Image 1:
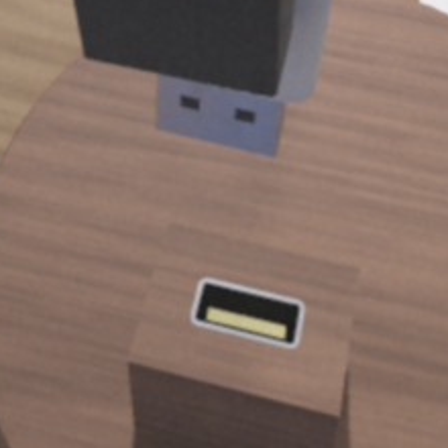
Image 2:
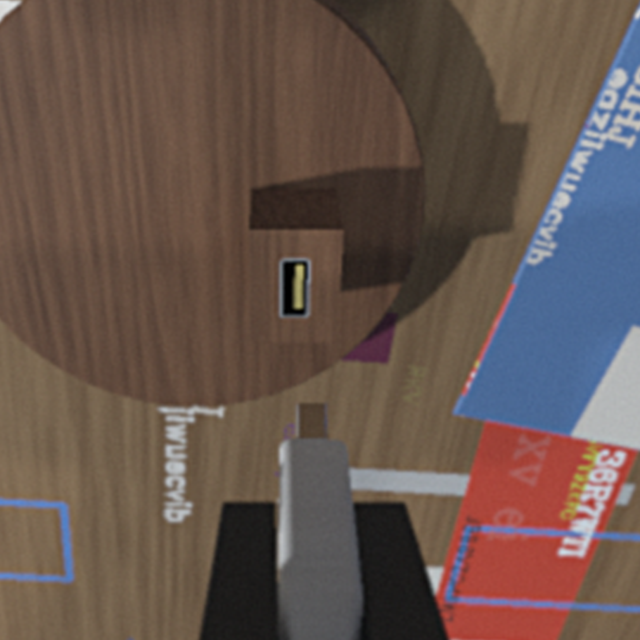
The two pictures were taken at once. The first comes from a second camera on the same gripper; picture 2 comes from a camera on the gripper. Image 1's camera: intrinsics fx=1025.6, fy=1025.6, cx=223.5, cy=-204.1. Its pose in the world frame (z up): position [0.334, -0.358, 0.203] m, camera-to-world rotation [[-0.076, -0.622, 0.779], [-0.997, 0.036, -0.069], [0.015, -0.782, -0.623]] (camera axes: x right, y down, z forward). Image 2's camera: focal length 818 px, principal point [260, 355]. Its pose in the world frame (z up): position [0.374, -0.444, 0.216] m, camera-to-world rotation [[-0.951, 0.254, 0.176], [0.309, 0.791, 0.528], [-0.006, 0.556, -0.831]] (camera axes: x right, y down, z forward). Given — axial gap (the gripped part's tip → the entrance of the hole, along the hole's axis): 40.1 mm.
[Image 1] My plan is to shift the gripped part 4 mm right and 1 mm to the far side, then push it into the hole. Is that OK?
Yes. It's already straight, so go ahead.
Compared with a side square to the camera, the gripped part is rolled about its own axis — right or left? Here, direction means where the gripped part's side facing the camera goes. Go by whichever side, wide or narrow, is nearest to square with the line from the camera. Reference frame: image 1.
left
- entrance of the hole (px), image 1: [247, 312]
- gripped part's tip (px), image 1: [220, 125]
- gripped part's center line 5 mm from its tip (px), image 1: [222, 94]
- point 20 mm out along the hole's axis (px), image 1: [253, 227]
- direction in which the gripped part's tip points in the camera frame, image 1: [-0.05, 0.79, 0.61]
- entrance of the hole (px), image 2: [294, 288]
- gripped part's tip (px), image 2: [310, 432]
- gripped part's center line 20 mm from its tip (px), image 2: [313, 521]
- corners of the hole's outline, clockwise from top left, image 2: [282, 260], [308, 260], [306, 315], [281, 316]
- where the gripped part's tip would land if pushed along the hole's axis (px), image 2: [301, 305]
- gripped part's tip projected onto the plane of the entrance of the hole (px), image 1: [216, 316]
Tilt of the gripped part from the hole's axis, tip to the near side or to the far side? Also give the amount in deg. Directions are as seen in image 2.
2° to the far side
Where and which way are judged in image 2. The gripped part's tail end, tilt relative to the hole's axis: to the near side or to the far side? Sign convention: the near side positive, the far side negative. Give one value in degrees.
2
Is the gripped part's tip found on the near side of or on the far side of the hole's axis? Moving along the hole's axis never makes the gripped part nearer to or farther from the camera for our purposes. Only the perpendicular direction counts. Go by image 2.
far side
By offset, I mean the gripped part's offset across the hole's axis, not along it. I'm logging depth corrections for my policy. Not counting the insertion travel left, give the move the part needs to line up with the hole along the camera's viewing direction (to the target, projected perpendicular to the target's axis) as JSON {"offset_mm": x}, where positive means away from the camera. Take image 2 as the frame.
{"offset_mm": -4}
